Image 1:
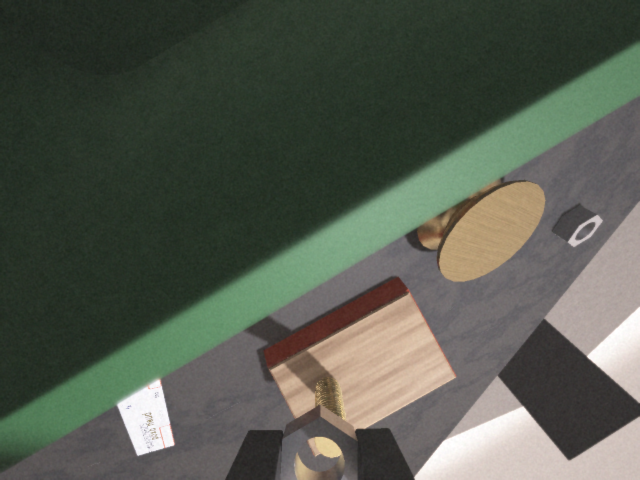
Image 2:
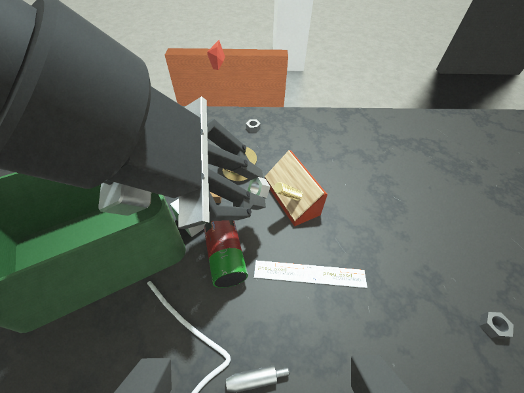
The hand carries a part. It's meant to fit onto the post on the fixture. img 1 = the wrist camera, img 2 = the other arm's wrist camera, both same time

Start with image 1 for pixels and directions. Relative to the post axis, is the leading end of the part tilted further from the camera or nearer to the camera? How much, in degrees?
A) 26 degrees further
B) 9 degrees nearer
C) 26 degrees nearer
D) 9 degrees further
D

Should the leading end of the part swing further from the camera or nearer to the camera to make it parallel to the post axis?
Nearer

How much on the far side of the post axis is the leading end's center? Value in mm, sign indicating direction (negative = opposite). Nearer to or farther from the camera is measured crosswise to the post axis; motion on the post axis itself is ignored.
-8.0

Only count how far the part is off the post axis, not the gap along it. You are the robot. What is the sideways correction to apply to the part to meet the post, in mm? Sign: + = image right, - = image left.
+3.9 mm

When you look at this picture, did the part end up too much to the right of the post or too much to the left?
left

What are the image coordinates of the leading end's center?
(319, 446)

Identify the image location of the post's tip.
(331, 440)

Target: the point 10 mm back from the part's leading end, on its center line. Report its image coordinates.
(319, 464)

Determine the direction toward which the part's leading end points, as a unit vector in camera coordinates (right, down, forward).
[0.00, 0.20, 0.98]

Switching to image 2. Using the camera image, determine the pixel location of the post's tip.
(278, 187)

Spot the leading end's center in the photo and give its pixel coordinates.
(262, 190)

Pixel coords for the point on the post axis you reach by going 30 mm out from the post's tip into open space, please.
(259, 180)

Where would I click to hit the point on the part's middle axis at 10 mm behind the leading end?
(254, 188)

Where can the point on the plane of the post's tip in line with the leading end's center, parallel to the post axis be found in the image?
(272, 193)

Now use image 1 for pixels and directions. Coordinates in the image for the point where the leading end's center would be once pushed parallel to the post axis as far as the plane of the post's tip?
(319, 416)

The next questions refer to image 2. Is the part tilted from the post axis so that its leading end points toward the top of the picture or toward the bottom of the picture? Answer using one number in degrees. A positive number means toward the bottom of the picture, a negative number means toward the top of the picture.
-5

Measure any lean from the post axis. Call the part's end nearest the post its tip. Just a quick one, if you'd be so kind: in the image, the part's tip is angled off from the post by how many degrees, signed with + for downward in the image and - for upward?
-5°
